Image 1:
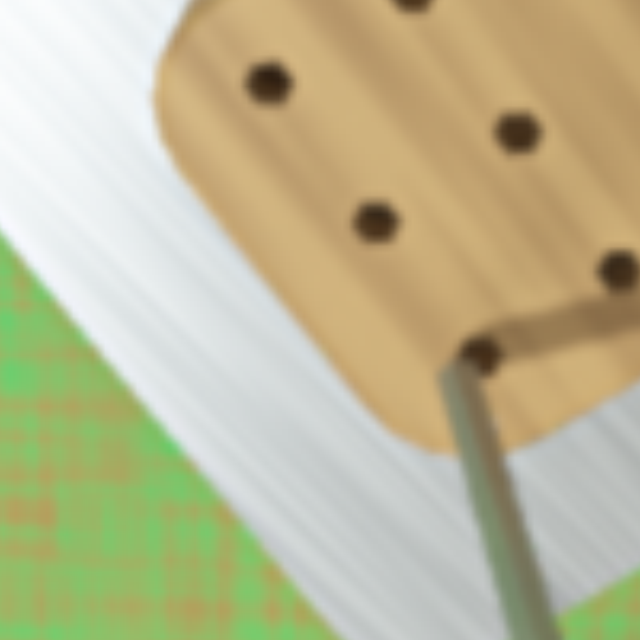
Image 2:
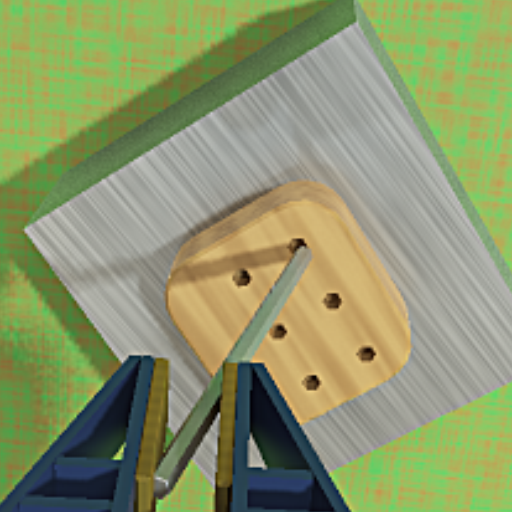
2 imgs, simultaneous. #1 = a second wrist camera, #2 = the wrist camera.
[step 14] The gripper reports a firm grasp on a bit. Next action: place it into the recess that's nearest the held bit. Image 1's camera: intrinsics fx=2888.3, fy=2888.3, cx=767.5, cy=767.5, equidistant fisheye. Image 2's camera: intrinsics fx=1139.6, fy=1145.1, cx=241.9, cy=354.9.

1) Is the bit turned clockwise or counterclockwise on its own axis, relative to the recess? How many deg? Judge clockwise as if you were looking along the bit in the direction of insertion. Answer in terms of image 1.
Unclear from this view: somewhere between 46° clockwise and 13° clockwise. I'd look again from closer, or from another side.
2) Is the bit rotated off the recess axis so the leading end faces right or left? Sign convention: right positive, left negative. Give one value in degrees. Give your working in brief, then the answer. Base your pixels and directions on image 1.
Leading end at [458, 377]
30 mm back along its center line: [525, 603]
If it were straight, that would be at [423, 607]
The difference has a component of 100.5 px right
At about 17.26 px/mm, that's 100.5 / 17.26 = 5.8 mm
Its rear end leans asin(5.8 / 30) = 11° that way, so its leading end points left
=> -11
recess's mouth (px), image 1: [480, 357]
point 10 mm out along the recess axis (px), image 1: [470, 424]
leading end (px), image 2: [304, 254]
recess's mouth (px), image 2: [297, 246]
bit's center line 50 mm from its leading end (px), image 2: [224, 381]
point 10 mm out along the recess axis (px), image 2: [296, 267]
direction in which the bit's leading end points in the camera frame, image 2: [0.26, -0.41, 0.87]
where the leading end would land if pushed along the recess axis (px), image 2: [304, 247]
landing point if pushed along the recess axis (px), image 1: [461, 356]
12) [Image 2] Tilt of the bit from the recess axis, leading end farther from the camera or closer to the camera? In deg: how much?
0°
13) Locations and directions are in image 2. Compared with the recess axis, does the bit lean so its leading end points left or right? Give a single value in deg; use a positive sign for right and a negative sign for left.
11
